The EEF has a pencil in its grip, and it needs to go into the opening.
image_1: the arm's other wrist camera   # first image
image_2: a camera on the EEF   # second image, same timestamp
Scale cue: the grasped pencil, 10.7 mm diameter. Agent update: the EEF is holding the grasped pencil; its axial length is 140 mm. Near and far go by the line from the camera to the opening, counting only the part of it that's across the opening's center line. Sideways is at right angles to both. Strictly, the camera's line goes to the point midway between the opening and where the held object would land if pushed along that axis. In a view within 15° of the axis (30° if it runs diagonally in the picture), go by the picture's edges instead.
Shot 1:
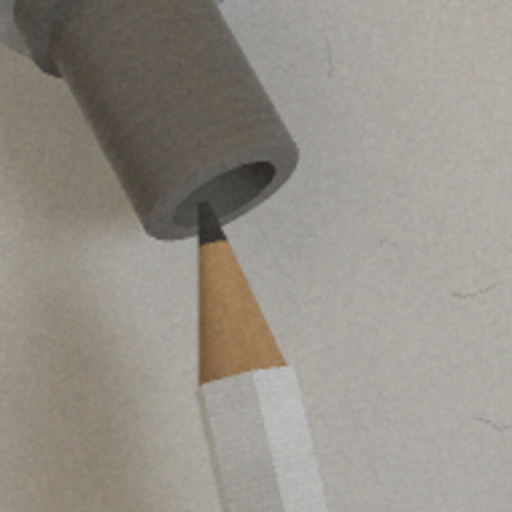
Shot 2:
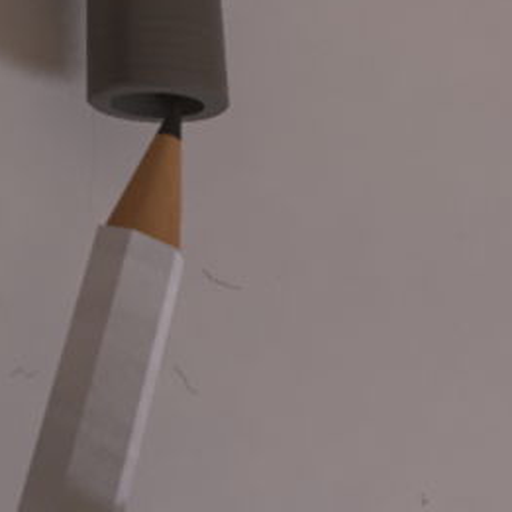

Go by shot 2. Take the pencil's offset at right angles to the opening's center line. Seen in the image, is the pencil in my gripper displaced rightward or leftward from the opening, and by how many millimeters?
Rightward, 3 mm
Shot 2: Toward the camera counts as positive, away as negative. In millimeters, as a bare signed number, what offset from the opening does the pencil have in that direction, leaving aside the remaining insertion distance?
8
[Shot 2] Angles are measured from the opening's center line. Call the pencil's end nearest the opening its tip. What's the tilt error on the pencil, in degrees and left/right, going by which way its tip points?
15° right
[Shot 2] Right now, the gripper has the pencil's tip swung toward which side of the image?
Right
